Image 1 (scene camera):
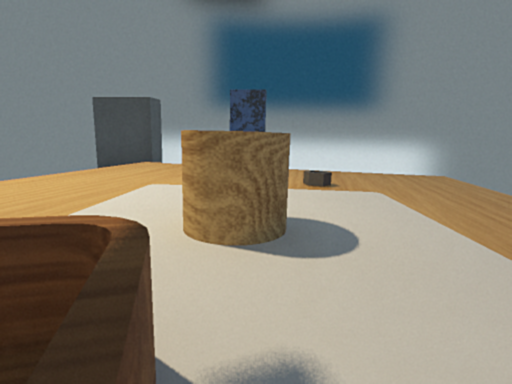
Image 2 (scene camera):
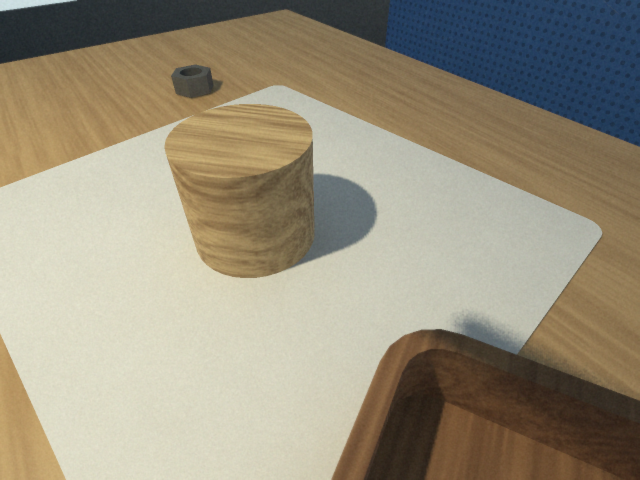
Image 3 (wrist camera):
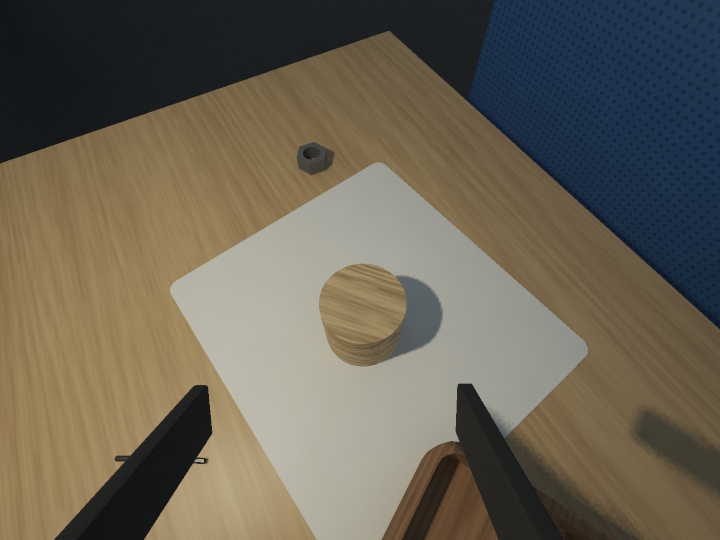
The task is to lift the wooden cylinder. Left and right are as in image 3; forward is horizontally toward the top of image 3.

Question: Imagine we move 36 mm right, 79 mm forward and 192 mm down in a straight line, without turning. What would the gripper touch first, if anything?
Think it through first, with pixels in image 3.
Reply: Path of the gripper's tip: (333, 407) to (394, 348)
Height above the table: 206 mm to 14 mm
After 178 mm, a finger hits the wooden cylinder at (341, 343).
Answer: The wooden cylinder
